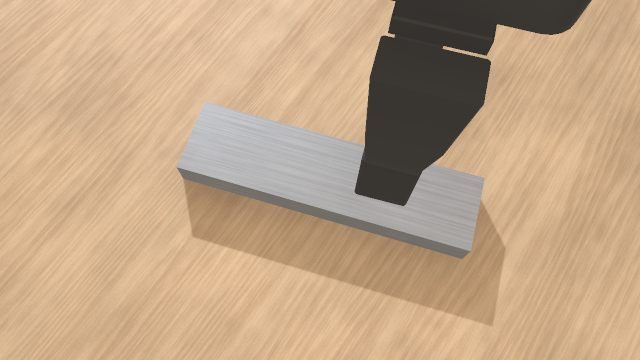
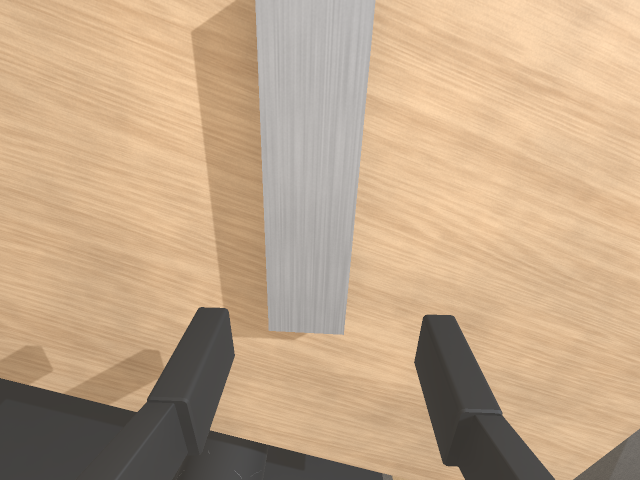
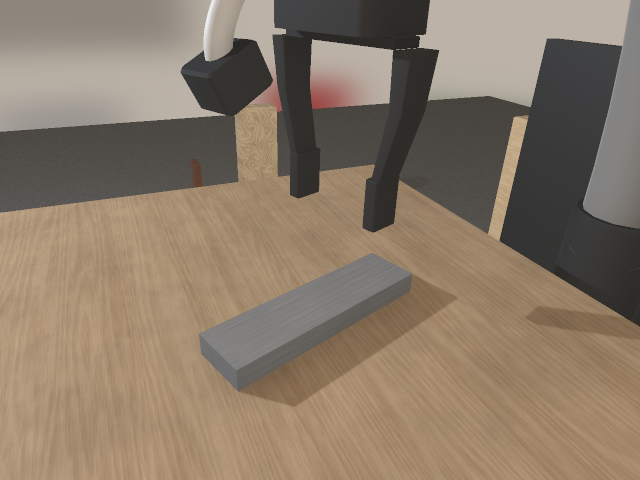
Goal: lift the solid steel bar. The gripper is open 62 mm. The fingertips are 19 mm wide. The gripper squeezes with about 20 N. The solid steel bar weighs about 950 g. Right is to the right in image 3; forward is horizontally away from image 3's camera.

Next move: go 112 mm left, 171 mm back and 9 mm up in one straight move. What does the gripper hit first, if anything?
Nothing
